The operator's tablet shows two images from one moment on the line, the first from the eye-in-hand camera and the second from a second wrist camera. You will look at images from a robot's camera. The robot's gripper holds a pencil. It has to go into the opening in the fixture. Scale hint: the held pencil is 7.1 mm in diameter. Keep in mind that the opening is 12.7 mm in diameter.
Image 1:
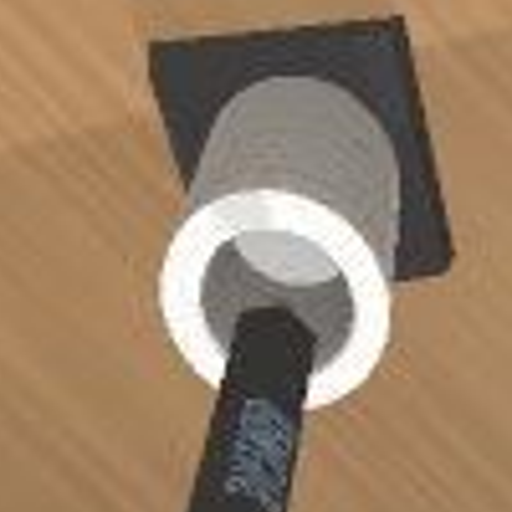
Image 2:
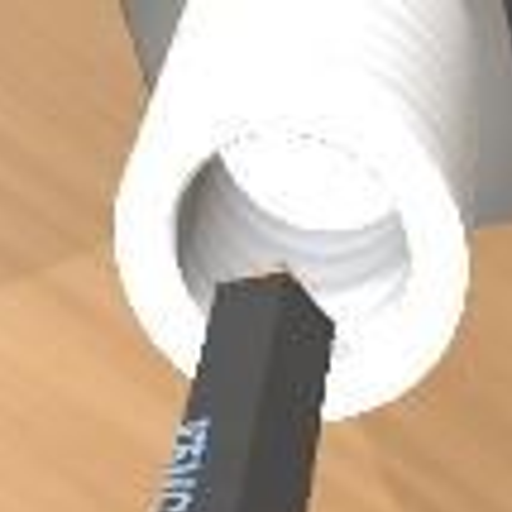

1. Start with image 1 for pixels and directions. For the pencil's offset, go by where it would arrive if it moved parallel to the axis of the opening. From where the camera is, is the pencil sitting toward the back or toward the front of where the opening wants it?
front
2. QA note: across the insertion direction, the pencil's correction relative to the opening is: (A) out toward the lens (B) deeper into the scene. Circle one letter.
B
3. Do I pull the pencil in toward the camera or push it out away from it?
Push it out away from the camera, 0.7 mm.
